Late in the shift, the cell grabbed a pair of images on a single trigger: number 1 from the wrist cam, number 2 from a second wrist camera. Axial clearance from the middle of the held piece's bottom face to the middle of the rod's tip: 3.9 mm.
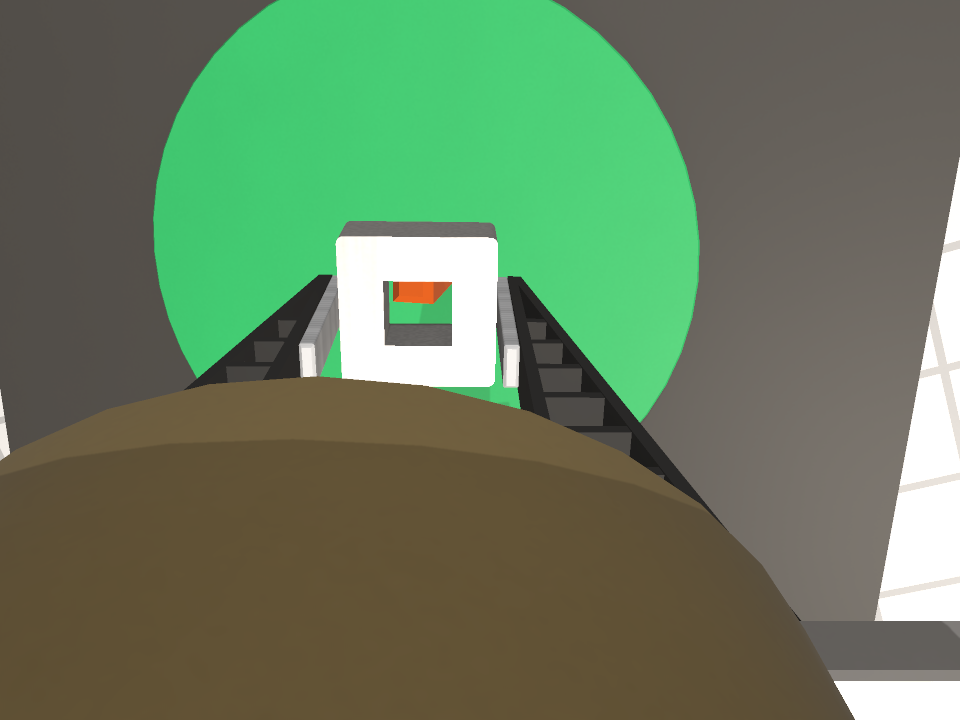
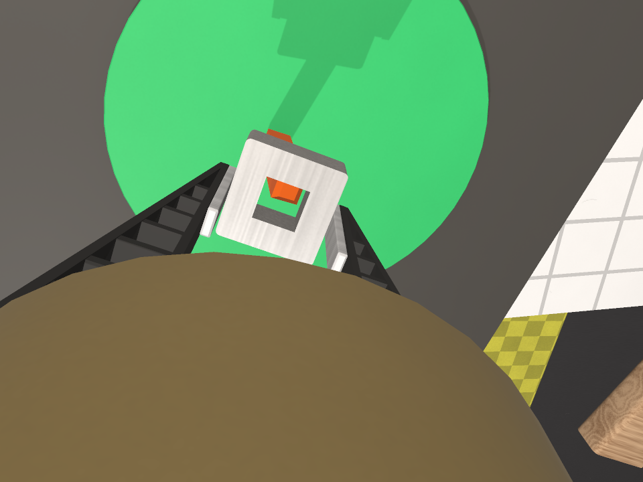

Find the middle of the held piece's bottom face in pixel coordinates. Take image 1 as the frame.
(420, 293)
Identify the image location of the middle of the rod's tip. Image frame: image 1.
(410, 284)
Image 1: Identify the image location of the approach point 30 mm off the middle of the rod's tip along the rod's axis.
(370, 320)
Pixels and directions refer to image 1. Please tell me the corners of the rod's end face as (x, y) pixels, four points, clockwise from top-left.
(398, 271), (423, 272), (422, 297), (399, 295)
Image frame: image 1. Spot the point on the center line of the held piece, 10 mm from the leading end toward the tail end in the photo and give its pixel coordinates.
(418, 309)
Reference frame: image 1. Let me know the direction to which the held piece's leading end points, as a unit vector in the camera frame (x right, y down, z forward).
[-0.02, -0.37, 0.93]
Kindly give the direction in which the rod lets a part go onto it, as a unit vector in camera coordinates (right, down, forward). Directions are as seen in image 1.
[0.16, -0.29, 0.94]
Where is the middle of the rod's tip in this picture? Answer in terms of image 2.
(289, 191)
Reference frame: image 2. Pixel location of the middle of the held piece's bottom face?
(282, 191)
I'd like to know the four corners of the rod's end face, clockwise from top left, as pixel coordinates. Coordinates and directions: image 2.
(284, 181), (299, 186), (294, 200), (278, 196)
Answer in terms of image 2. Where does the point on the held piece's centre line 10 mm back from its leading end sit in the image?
(281, 201)
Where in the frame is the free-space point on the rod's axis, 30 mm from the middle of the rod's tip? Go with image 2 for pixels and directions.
(302, 238)
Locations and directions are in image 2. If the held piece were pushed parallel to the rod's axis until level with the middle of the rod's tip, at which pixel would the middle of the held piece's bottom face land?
(281, 186)
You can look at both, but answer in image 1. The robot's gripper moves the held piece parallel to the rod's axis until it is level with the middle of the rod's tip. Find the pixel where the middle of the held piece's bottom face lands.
(424, 289)
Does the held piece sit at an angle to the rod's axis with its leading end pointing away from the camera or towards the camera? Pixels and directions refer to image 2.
Away
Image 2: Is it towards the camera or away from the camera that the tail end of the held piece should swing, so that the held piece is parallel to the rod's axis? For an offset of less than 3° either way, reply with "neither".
Away
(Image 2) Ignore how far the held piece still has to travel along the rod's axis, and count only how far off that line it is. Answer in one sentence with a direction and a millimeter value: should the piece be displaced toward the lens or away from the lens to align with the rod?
It should be displaced 2.4 mm away from the lens.
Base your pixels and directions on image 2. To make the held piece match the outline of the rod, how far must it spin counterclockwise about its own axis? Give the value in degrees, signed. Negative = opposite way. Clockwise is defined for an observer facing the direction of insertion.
0
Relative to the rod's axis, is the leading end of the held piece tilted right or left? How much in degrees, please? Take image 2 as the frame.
6° right
